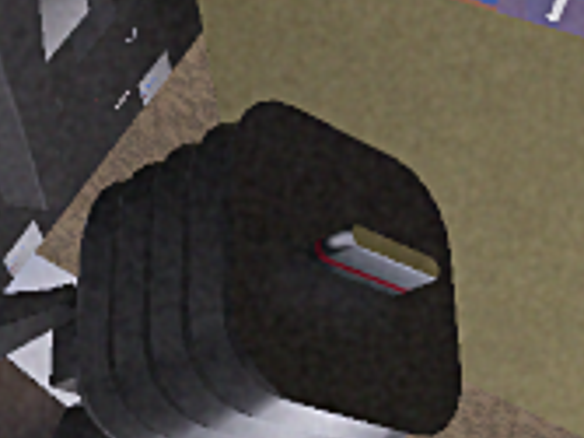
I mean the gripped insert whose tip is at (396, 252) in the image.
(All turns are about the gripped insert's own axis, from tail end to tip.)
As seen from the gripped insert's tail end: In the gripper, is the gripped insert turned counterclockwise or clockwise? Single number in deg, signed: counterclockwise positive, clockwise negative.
-24

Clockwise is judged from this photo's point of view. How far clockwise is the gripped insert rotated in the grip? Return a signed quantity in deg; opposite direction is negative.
-24

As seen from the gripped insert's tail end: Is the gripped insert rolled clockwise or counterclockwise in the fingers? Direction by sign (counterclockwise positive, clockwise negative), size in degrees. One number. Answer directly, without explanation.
-24
